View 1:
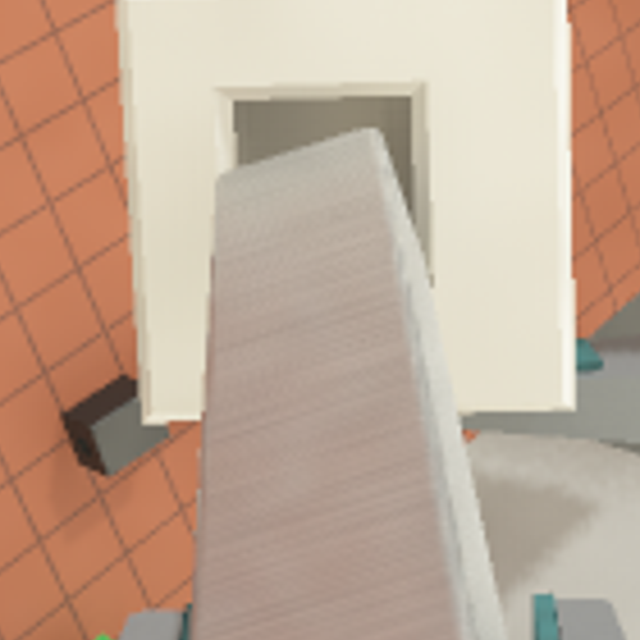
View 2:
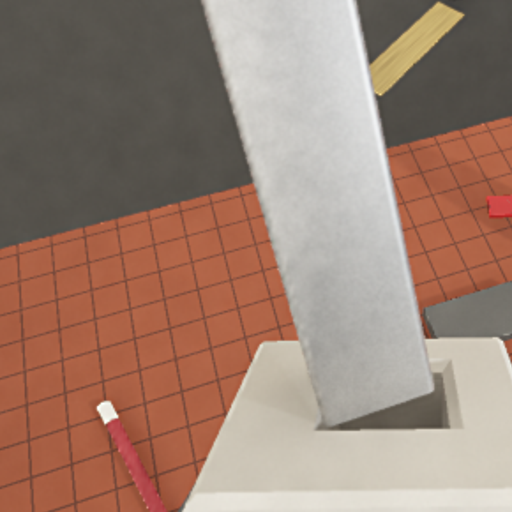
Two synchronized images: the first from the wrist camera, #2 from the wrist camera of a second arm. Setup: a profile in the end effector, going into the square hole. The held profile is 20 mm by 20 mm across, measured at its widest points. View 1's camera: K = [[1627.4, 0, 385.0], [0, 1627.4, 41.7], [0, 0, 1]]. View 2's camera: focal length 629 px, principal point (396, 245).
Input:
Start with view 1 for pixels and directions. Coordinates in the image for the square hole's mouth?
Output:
(324, 188)

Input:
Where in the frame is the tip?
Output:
(321, 225)

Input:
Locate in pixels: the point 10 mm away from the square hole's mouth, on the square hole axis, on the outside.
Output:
(320, 210)

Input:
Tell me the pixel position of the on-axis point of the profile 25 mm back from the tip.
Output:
(331, 330)

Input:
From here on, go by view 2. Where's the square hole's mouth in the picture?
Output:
(389, 391)

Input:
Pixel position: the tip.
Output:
(368, 379)

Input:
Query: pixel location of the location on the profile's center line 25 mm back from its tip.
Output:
(337, 256)

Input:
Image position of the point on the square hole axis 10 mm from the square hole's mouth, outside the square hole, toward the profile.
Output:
(388, 341)

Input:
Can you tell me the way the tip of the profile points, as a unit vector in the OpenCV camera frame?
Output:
[0.19, 0.91, 0.36]

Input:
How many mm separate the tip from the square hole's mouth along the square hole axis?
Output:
2.2 mm

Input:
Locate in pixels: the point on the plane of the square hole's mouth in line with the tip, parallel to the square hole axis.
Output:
(368, 390)

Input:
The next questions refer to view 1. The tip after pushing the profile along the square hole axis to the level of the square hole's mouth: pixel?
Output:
(322, 220)

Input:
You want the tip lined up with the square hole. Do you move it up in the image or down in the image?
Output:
Up

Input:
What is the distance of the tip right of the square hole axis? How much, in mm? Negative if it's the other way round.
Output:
-0.2

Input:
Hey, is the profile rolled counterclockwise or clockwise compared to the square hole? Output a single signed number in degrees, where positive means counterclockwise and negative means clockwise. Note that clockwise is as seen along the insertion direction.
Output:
+15.6

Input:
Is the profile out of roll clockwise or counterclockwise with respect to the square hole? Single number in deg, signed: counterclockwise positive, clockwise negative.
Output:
+15.6

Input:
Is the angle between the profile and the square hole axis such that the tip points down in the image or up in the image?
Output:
Up

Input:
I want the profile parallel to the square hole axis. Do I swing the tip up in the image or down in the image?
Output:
Down
